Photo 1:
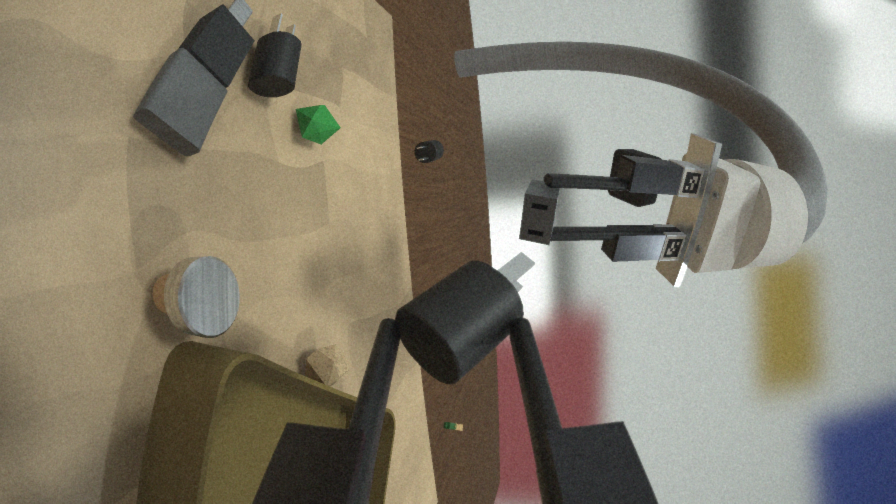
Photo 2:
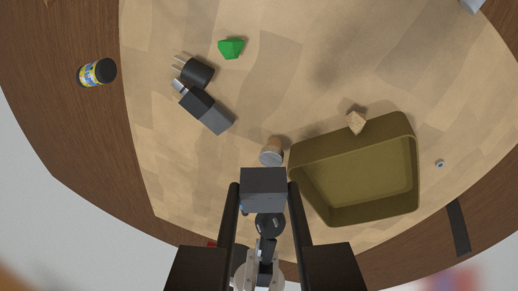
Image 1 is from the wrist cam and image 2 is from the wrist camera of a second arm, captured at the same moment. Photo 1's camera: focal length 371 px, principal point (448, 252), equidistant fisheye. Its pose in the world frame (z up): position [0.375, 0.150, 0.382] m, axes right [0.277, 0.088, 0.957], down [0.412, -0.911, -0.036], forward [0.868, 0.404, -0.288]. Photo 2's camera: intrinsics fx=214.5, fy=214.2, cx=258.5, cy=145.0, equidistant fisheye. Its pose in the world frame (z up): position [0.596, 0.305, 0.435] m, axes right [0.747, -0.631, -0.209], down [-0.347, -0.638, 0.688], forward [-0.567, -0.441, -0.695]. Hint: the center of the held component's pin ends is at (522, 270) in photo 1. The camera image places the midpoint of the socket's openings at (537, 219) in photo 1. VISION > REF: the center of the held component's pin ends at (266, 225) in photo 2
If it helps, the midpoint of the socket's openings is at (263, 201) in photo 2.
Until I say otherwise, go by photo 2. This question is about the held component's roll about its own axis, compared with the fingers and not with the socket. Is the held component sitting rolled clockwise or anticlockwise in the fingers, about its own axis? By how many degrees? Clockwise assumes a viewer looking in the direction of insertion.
15° clockwise
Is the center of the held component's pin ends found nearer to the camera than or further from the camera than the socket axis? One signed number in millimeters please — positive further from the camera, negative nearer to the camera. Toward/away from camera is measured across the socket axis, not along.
-0.3
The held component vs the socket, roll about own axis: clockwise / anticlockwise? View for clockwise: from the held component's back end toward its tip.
clockwise
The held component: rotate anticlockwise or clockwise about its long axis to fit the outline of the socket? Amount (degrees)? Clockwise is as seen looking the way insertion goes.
17° anticlockwise
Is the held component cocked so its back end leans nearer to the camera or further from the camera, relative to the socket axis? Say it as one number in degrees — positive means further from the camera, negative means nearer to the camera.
25
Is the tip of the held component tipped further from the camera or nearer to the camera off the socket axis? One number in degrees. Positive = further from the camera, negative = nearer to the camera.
-25
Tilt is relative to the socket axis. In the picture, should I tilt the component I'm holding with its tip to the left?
No
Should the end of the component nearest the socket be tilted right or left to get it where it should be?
right
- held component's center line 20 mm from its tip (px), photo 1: (485, 300)
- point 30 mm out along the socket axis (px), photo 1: (527, 249)
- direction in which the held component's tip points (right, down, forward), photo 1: [0.69, -0.44, 0.57]
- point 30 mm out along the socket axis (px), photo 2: (264, 219)
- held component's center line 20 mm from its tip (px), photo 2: (269, 223)
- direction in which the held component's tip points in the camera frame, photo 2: [-0.16, -0.26, -0.95]
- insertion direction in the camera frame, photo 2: [-0.03, -0.64, -0.76]
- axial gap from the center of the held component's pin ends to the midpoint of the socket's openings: 42.7 mm
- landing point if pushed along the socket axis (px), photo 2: (267, 201)
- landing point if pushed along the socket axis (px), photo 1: (537, 224)
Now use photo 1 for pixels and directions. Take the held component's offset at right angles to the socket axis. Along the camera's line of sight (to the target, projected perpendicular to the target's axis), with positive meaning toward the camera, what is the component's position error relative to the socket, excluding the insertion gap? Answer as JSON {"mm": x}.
{"mm": -1.9}
